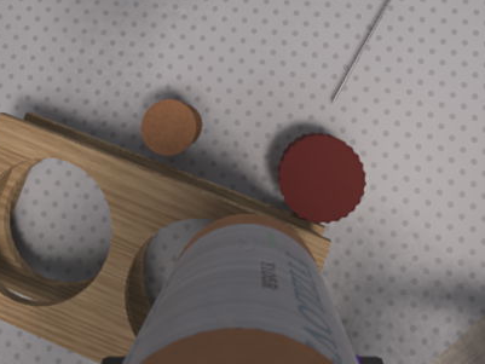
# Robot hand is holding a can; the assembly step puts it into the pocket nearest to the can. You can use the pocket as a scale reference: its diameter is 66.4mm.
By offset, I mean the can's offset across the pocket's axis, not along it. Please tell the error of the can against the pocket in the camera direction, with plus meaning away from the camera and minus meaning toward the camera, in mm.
-14.0 mm
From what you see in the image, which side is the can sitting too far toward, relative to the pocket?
The right
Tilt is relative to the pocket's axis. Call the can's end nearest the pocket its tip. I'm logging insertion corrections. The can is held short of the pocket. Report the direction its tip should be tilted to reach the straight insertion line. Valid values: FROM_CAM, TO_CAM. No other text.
TO_CAM
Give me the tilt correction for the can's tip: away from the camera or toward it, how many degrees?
Toward the camera, 2°
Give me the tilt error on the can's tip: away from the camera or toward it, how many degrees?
Away from the camera, 2°
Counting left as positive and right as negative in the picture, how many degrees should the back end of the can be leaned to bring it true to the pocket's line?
3°
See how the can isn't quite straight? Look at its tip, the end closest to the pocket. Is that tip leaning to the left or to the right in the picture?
Left
